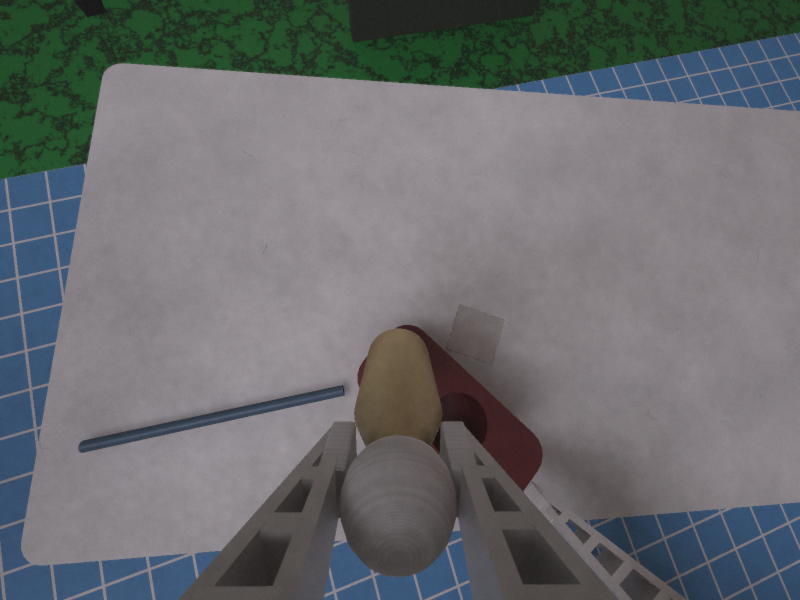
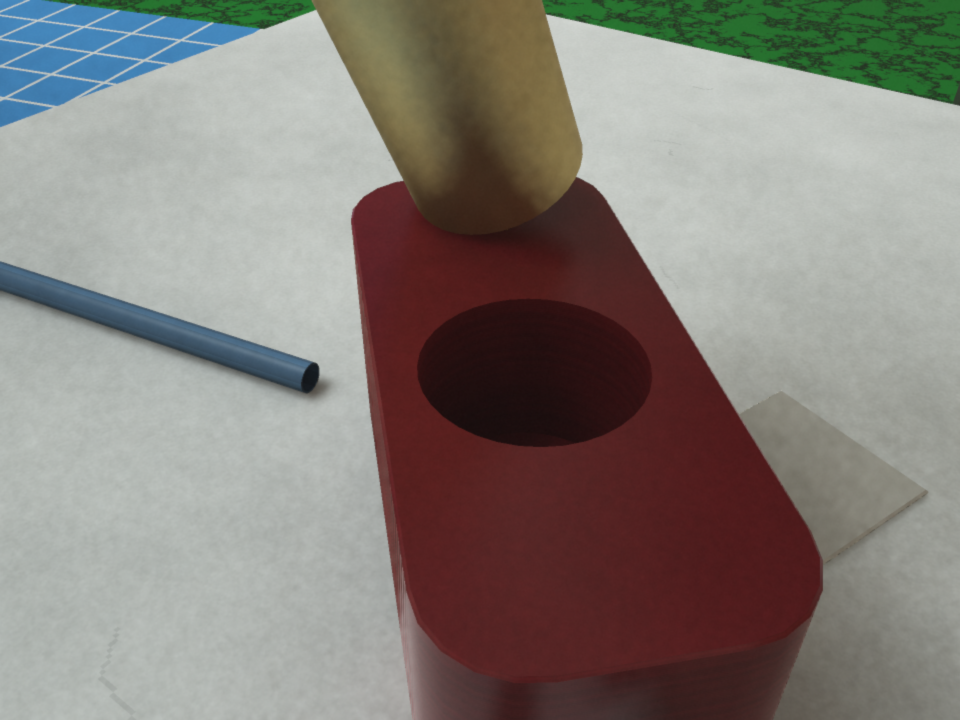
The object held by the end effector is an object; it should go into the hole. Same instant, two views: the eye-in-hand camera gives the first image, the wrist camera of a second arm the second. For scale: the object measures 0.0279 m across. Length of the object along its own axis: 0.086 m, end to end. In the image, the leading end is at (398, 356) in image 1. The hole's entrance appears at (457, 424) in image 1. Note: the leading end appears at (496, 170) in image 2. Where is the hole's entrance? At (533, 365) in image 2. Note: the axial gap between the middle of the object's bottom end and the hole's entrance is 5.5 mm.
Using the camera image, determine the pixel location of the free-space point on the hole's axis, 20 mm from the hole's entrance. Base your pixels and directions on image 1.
(472, 437)

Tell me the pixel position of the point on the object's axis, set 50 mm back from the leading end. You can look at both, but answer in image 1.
(398, 427)

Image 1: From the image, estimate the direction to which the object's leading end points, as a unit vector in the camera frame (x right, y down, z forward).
[-0.01, -0.22, 0.97]

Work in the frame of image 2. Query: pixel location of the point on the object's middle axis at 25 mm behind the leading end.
(445, 38)

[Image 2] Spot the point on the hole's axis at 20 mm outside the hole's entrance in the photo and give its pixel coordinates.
(541, 225)

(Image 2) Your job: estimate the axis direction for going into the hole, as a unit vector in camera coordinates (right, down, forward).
[0.00, 0.78, 0.62]

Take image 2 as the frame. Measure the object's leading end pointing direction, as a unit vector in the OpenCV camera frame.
[0.30, 0.55, 0.78]

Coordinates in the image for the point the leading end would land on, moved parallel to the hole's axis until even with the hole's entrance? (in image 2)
(496, 200)

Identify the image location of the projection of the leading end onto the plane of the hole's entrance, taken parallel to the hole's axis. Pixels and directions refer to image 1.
(397, 356)

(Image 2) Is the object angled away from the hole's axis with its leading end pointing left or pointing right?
Right

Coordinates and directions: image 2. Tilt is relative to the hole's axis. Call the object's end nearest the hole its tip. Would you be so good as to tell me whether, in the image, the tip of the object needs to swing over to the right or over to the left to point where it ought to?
It needs to swing 17° over to the left.

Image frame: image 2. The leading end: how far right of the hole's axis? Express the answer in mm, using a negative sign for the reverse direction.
-6

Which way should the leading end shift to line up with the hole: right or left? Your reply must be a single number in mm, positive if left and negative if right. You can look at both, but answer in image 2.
-6

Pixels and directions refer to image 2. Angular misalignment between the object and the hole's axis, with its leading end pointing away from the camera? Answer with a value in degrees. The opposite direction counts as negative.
17

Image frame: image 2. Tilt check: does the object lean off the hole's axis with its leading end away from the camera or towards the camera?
Away

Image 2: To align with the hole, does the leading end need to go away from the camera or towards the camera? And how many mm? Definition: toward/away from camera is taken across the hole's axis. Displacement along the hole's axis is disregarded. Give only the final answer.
Towards, 42 mm

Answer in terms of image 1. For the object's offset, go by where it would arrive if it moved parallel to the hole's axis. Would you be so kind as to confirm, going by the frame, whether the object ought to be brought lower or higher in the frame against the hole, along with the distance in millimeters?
Lower, 32 mm

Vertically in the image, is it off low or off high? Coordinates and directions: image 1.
High
